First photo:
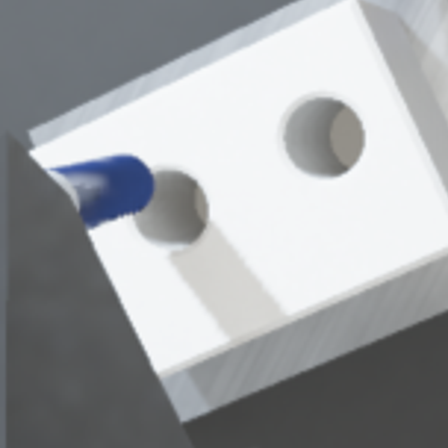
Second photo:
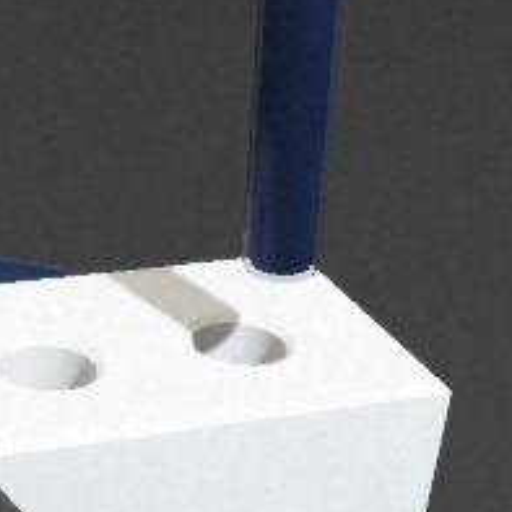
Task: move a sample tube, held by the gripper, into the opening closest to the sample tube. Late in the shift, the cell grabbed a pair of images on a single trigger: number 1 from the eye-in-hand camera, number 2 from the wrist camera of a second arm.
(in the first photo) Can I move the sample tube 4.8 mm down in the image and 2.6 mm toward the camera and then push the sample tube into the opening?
Not yet. Swing the sample tube's rear end 2° up in the image and 3° away from the camera, pivoting on its tip. Then make that move, and slide it straight in.
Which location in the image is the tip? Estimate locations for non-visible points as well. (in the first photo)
(124, 184)
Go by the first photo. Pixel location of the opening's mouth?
(168, 209)
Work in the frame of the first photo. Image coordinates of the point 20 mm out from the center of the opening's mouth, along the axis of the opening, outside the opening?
(131, 216)
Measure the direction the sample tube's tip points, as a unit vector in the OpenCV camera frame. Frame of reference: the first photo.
[0.25, 0.02, 0.97]
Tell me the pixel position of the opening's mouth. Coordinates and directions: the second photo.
(239, 338)
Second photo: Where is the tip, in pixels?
(279, 269)
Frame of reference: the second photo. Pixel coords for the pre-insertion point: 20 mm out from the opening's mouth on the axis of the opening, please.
(259, 196)
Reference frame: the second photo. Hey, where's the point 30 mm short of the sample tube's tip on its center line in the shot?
(298, 30)
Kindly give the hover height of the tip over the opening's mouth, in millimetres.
12.4 mm
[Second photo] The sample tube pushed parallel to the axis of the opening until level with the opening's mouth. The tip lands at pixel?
(266, 356)
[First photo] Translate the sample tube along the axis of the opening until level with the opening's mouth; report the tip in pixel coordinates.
(147, 181)
